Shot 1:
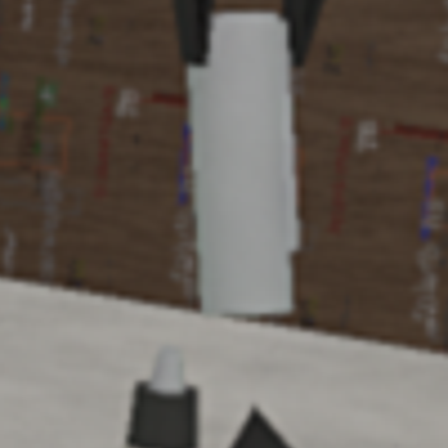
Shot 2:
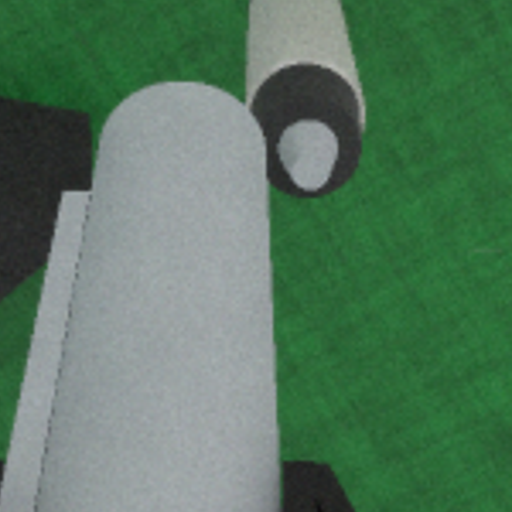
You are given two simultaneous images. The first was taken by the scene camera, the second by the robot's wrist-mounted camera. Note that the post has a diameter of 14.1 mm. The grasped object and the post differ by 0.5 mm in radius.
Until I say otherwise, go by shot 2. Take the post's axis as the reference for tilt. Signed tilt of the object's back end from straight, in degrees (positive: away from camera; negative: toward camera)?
+11°
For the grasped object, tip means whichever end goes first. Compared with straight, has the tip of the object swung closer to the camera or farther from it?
closer
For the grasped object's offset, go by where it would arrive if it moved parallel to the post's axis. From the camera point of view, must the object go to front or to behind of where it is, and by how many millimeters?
To behind, 4.6 mm
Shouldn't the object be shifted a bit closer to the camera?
No
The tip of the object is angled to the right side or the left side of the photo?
It is angled to the left side.
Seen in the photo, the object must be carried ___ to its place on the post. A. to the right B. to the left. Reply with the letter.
A
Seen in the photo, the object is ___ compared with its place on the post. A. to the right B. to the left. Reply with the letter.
B
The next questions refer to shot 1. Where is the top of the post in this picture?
x=170, y=348
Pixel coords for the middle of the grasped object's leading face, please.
x=246, y=313
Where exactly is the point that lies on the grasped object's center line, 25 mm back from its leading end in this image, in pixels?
x=239, y=182
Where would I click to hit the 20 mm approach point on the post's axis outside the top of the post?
x=179, y=245
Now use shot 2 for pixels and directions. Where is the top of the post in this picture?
x=310, y=172
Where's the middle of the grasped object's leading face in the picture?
x=183, y=152
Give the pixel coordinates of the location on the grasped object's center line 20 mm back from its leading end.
x=175, y=268
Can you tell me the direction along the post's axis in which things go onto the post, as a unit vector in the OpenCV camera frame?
[-0.05, -0.34, 0.94]
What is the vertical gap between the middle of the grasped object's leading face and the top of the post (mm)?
7.4
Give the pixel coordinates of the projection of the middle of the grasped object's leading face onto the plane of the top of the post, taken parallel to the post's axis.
x=187, y=129
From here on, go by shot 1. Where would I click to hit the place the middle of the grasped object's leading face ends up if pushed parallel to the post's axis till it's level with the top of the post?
x=243, y=350
